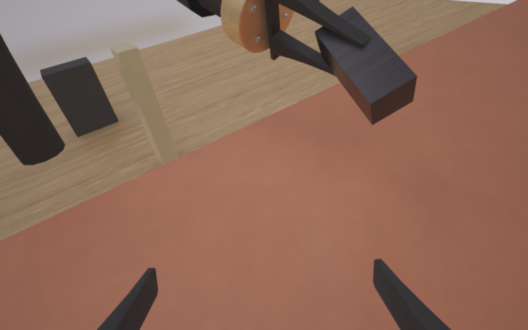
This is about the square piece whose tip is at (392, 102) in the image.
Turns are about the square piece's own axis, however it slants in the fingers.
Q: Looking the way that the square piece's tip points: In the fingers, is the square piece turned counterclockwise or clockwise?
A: Clockwise

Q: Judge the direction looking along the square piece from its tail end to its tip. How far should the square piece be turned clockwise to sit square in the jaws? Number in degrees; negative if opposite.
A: -16
